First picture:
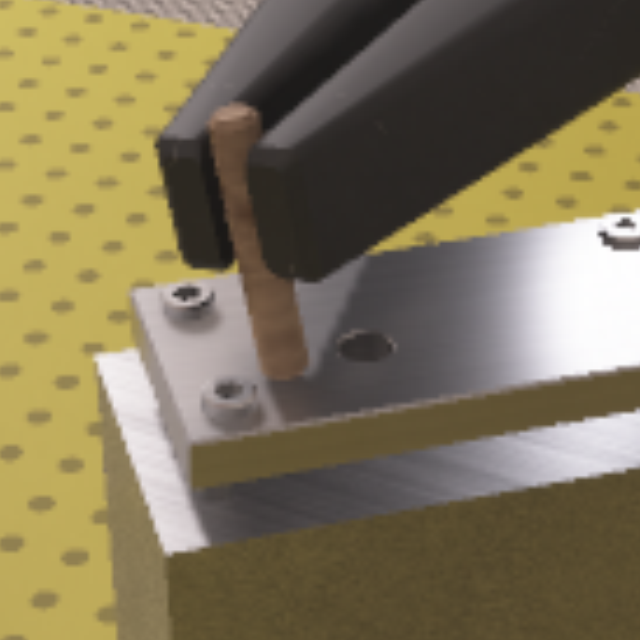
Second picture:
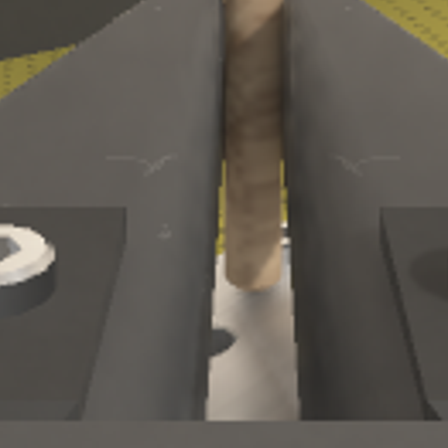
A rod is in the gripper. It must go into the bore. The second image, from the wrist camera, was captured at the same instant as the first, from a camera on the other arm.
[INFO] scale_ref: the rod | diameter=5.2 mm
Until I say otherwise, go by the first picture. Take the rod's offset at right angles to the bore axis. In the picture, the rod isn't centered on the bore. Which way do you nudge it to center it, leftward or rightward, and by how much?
Rightward, 8.3 mm
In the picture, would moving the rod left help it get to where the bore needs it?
No
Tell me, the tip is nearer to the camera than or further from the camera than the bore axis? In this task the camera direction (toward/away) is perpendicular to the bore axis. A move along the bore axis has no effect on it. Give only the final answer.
nearer
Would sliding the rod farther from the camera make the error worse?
No
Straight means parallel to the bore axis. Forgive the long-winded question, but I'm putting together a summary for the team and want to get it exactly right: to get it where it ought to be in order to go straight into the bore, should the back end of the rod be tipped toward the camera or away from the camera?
Toward
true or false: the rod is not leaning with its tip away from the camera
true
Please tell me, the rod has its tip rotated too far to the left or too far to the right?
Too far to the right.
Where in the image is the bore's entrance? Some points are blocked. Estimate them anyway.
(365, 346)
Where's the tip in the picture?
(286, 372)
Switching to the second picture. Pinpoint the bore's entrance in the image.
(202, 342)
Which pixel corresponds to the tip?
(253, 284)
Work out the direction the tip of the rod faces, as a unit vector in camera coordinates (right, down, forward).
[0.00, 0.96, 0.28]
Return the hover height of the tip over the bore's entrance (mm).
0.4 mm
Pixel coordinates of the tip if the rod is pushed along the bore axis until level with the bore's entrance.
(253, 288)
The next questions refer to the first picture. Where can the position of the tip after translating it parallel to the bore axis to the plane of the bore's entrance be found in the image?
(286, 375)
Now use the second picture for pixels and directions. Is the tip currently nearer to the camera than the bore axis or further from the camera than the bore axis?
further
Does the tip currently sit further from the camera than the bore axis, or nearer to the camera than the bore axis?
further
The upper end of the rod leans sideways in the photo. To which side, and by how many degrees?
Right, 10°
